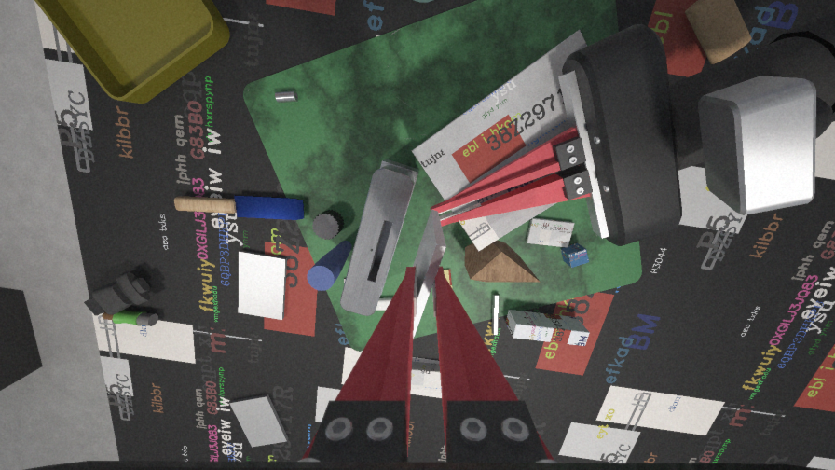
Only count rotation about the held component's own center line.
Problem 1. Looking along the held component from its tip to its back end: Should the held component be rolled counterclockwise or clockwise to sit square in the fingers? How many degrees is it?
clockwise, 18°

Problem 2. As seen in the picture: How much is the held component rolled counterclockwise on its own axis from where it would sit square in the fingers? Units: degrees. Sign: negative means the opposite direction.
-18

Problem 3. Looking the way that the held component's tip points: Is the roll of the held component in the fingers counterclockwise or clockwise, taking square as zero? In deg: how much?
clockwise, 18°
